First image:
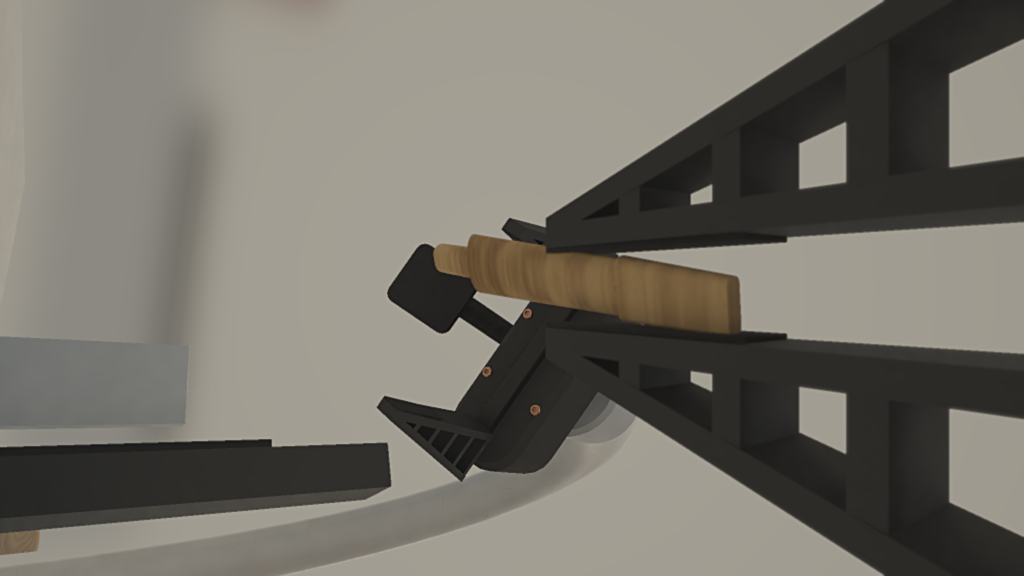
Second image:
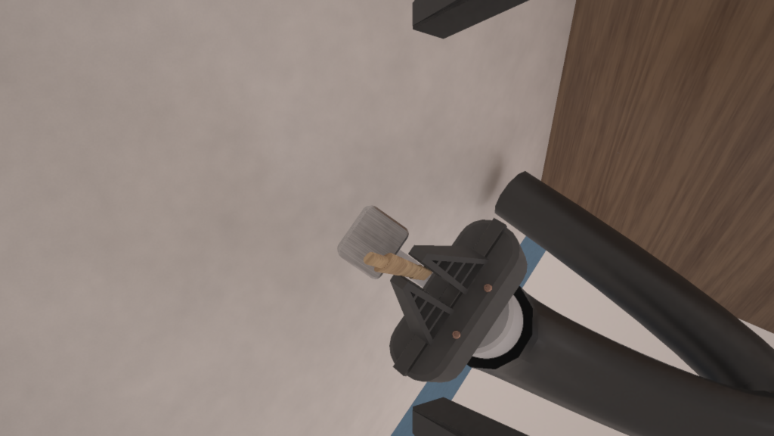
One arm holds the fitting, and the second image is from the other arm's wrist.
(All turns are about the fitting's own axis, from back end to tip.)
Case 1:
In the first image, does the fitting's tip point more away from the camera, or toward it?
Away
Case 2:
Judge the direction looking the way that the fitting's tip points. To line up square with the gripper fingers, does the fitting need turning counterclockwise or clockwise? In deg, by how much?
Clockwise, 14.1°
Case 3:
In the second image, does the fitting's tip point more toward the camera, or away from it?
Toward
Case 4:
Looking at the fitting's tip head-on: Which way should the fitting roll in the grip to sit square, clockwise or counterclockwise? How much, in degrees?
Counterclockwise, 14.1°
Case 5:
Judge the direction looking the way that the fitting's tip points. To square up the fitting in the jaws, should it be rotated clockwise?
Yes
